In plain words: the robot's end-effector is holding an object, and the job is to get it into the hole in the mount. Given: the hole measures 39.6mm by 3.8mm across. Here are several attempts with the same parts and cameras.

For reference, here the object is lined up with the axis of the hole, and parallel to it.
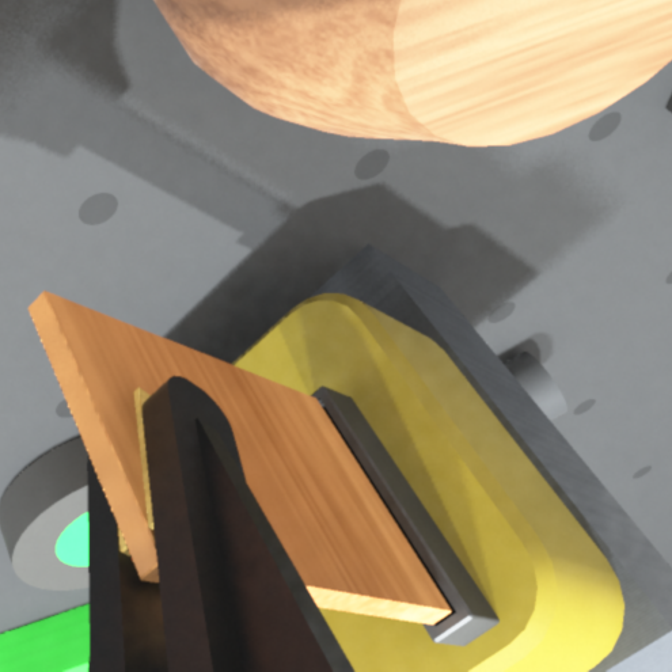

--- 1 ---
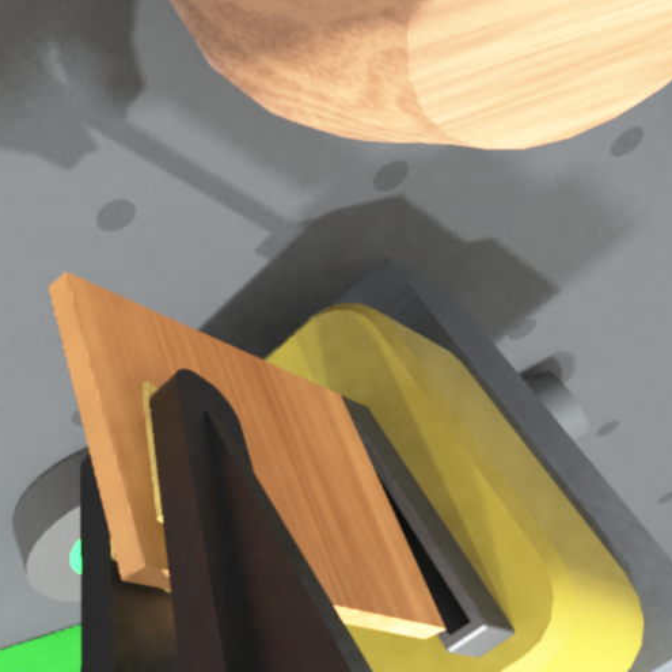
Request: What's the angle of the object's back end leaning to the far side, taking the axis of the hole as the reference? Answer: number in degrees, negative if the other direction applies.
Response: 0
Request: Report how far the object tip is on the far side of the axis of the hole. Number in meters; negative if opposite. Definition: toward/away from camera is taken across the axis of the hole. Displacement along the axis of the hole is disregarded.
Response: 0.000
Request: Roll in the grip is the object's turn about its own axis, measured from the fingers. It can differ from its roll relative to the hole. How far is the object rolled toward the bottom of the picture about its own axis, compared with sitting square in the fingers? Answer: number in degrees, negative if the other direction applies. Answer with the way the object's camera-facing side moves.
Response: 8
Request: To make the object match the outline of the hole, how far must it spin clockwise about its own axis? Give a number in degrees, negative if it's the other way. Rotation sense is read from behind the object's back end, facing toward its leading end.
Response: -8
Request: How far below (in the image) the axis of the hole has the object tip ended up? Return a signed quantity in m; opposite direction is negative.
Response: 0.000
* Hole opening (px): (387, 511)
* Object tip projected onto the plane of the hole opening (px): (387, 510)

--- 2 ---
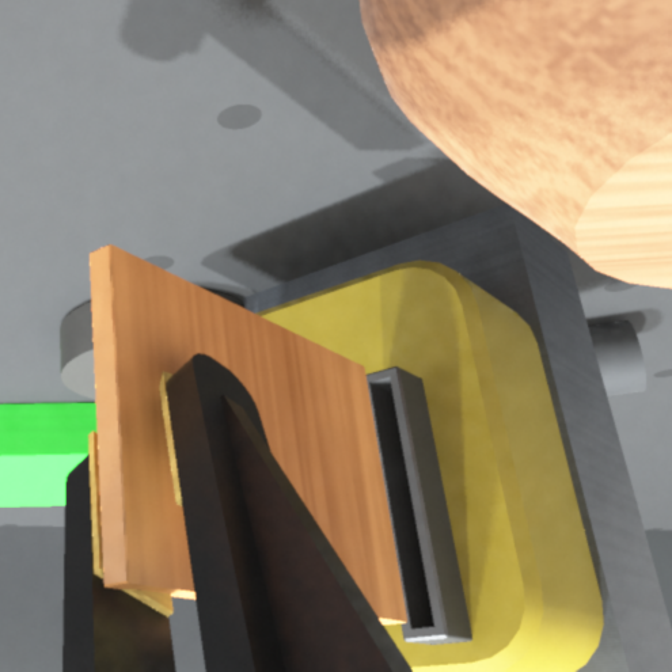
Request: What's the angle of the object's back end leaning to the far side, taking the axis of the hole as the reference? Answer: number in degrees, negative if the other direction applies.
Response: 0
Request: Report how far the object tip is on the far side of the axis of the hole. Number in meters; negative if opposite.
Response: 0.000
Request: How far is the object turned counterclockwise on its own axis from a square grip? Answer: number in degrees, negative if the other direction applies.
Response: -25
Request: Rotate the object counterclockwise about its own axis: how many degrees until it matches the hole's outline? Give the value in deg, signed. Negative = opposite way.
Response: 0
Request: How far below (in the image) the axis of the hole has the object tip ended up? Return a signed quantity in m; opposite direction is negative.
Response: 0.000
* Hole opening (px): (400, 497)
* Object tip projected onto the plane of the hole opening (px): (400, 497)

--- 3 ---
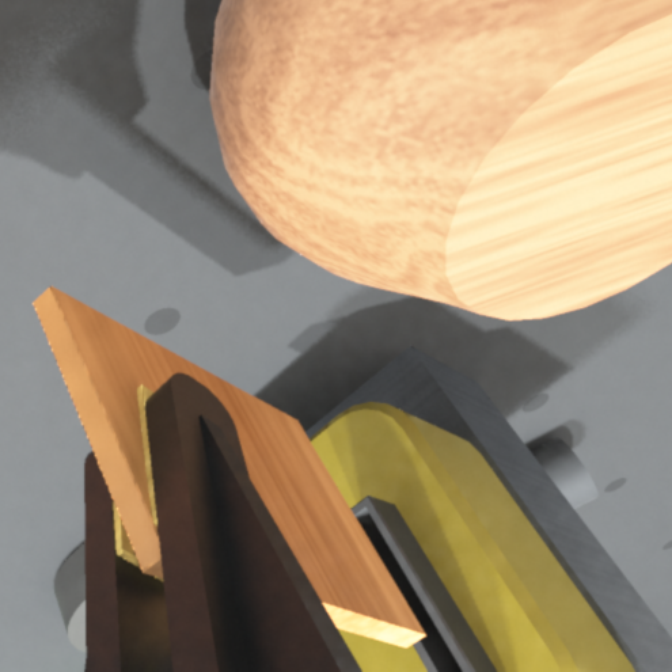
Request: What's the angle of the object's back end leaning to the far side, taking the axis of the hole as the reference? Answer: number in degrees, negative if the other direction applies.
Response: -5
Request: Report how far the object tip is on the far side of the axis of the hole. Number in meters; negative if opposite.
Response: 0.000
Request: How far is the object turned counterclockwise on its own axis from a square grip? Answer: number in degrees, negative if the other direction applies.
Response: 0
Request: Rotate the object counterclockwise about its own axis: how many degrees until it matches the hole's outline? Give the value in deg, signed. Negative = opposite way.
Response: -1
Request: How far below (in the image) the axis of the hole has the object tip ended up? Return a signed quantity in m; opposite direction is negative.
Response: -0.010
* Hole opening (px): (414, 610)
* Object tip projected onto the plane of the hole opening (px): (427, 549)

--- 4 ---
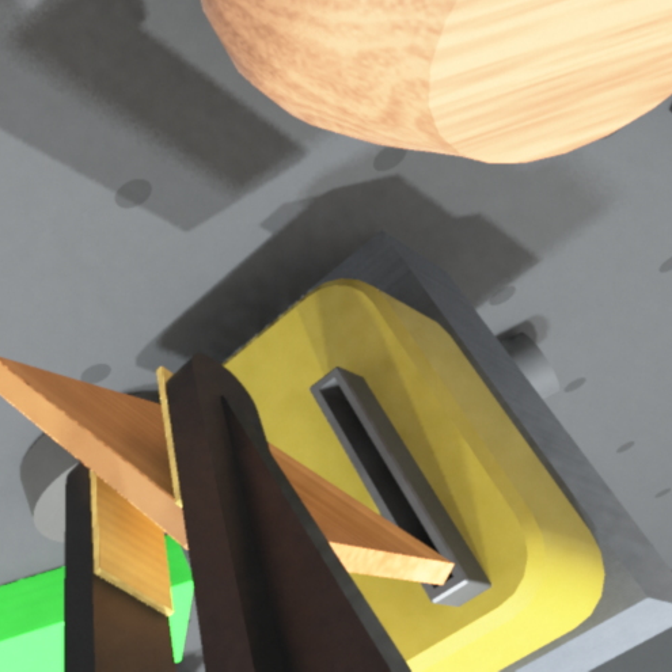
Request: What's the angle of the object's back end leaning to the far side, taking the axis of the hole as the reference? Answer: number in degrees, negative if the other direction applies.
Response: -2
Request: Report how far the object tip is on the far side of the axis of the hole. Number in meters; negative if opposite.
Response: -0.002
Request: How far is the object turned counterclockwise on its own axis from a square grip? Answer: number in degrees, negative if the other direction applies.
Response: 24
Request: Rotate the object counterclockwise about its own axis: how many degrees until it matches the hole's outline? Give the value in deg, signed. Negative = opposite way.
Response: -27
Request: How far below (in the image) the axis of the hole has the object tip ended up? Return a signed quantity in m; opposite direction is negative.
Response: 0.006
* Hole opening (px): (380, 475)
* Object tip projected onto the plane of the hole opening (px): (383, 513)

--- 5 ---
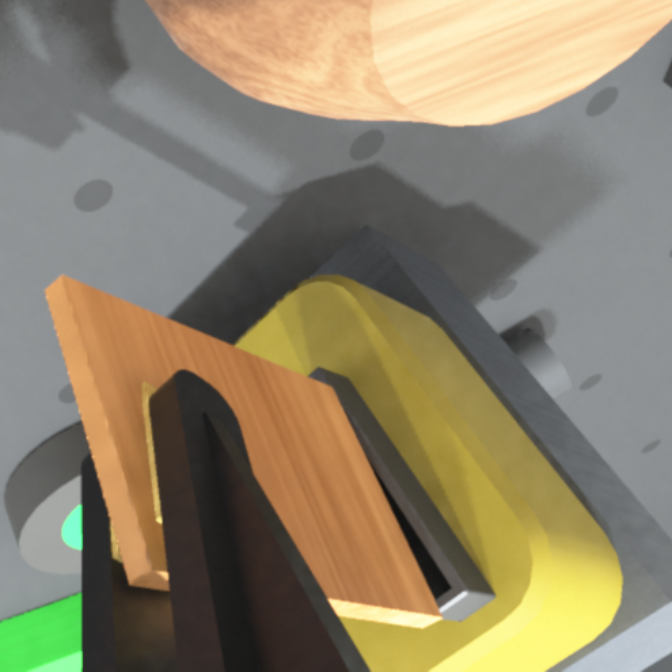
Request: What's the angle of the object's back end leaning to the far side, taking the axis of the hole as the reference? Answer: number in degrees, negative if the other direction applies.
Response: -1
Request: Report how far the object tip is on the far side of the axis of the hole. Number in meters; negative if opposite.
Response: -0.002
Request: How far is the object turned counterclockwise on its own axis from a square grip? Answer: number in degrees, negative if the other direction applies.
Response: -7
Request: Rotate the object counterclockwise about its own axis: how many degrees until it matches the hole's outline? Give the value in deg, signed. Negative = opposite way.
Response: 7
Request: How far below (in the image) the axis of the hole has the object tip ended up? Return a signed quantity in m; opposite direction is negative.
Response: 0.002
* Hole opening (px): (369, 481)
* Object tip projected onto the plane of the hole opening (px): (377, 499)

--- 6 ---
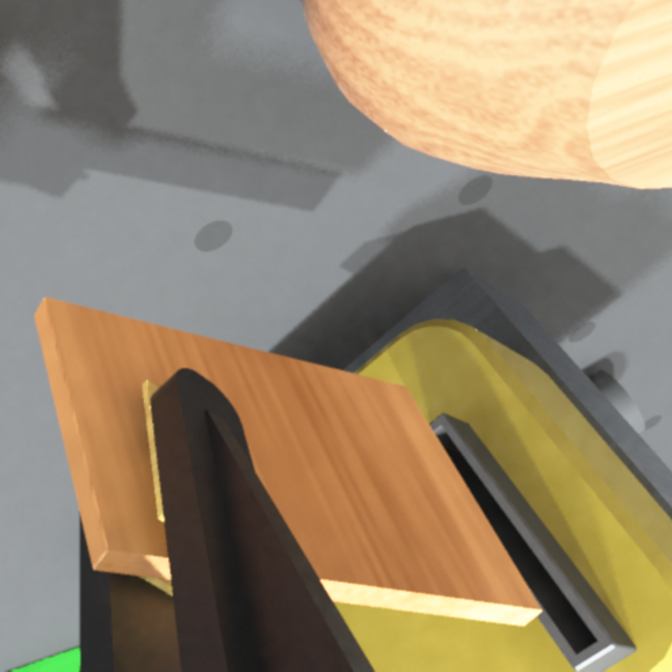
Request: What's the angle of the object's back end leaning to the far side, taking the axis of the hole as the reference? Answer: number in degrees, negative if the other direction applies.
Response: 17
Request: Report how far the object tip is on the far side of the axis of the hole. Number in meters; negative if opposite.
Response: -0.002
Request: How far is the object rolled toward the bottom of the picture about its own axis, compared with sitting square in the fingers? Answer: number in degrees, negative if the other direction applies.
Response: 1
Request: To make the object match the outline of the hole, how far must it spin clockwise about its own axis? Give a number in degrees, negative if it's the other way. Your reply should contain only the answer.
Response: 0
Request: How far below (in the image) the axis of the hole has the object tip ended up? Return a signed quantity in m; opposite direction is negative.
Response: -0.003
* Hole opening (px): (503, 530)
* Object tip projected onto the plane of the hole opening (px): (522, 516)

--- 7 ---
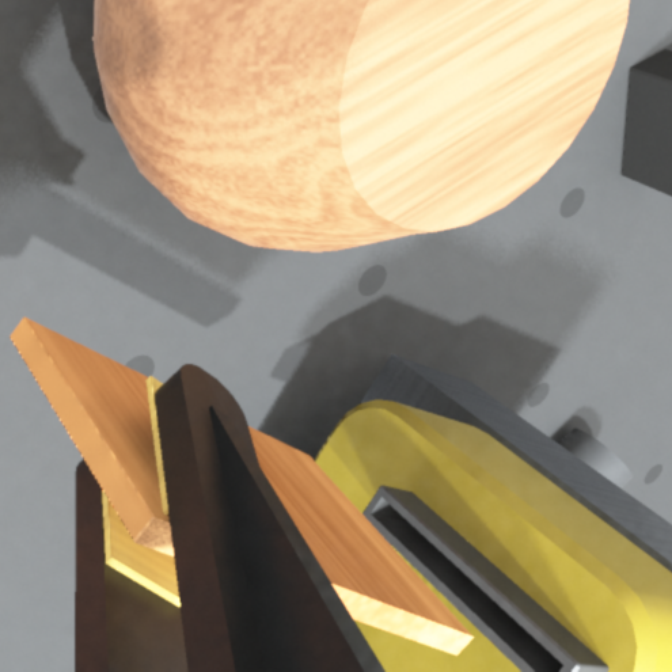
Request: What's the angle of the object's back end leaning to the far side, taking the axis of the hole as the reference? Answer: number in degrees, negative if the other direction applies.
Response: -3
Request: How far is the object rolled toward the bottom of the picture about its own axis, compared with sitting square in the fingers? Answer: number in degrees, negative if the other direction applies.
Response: -13
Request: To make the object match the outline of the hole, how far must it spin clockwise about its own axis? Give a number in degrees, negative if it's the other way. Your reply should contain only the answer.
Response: -3
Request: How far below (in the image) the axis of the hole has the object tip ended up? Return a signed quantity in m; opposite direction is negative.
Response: -0.003
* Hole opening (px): (457, 582)
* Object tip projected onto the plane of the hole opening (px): (460, 560)
